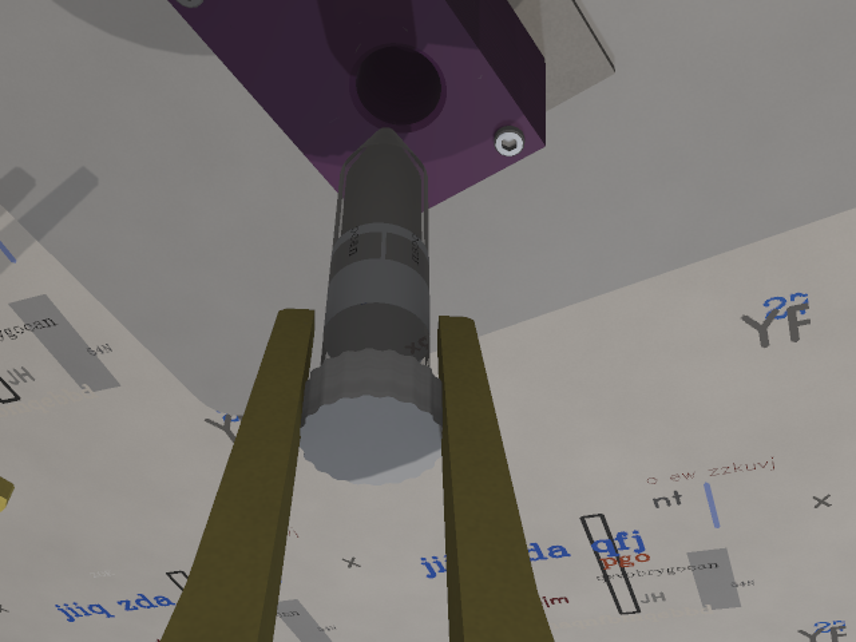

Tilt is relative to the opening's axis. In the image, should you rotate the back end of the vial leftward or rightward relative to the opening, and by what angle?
Leftward, 6°
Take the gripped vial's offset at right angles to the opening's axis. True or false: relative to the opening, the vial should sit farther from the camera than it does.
False
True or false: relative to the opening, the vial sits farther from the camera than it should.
True
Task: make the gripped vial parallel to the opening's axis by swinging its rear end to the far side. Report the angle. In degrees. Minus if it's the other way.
-1
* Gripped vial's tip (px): x=385, y=136
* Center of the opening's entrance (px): x=397, y=89
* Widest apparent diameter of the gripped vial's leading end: 21 px
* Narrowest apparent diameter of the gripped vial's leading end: 18 px
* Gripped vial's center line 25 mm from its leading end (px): x=382, y=212
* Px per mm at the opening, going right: 5.0
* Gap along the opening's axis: 5.7 mm
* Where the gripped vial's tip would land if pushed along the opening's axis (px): x=389, y=122
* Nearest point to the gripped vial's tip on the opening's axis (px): x=394, y=103
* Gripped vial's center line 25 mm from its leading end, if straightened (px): x=368, y=207
